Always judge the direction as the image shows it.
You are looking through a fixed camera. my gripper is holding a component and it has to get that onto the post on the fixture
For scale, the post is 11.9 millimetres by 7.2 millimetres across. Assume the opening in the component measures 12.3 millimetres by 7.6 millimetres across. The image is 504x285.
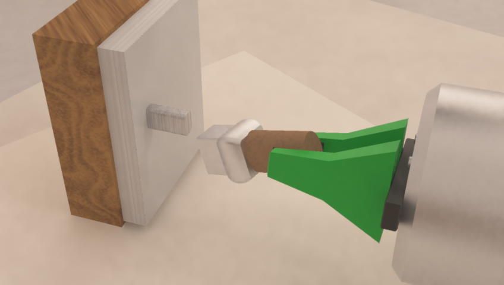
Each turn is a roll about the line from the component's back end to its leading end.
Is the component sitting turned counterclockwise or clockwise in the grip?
counterclockwise
